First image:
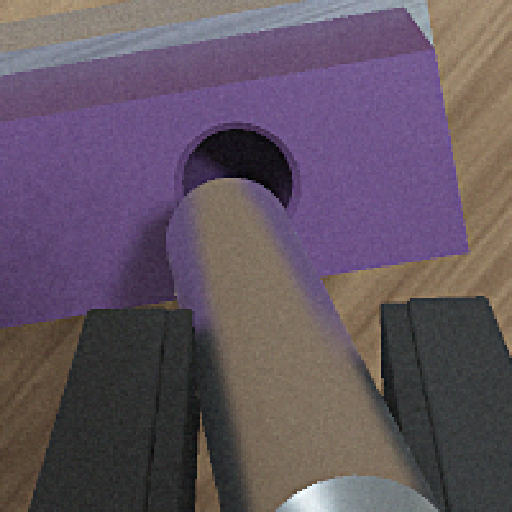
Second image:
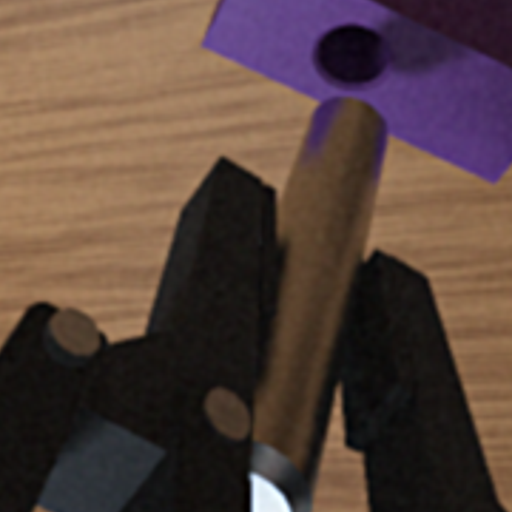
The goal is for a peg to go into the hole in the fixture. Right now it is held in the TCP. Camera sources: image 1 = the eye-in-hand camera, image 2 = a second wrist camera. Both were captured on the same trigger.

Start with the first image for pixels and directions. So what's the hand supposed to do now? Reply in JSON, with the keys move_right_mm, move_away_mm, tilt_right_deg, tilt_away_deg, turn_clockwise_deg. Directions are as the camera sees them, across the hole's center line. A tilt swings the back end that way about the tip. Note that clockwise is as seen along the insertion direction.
{"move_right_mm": 0.8, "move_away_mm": 0.3, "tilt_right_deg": -8, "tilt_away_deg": 1, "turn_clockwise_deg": 0}
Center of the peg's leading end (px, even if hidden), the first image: (227, 234)
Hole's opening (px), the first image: (237, 186)
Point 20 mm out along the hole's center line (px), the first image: (233, 236)
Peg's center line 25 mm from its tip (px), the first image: (257, 319)
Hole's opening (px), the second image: (352, 57)
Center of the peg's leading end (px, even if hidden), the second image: (350, 125)
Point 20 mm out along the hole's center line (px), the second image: (347, 121)
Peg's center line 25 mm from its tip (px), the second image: (323, 217)
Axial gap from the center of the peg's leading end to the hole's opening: 0.0200 m
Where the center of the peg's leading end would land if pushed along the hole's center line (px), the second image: (354, 61)
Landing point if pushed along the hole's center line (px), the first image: (231, 183)
